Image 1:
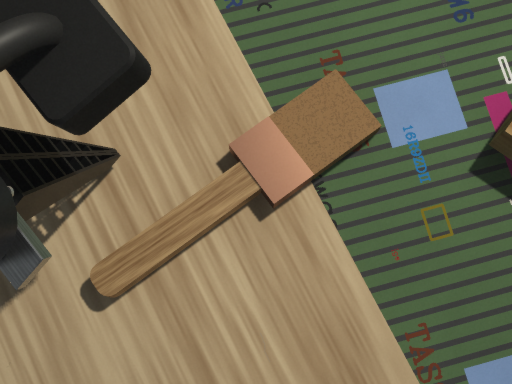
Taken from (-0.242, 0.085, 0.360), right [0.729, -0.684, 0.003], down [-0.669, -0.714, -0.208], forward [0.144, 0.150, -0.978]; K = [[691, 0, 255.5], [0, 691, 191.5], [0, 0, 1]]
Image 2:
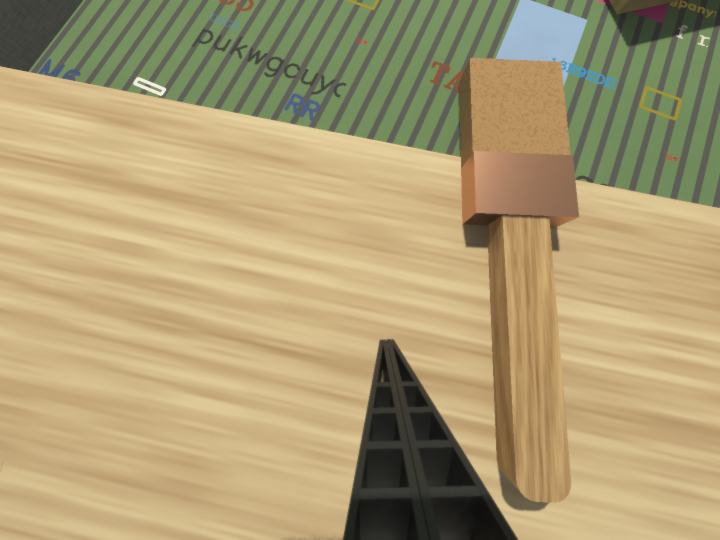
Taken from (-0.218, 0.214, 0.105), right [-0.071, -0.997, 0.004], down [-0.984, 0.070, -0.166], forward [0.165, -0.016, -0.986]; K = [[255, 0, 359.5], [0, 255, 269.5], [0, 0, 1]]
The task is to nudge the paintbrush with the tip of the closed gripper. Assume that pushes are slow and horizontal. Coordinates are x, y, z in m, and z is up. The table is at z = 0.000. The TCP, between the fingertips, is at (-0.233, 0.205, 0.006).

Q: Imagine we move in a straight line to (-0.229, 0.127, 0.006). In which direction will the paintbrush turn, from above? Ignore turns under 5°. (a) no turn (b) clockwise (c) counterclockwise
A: c
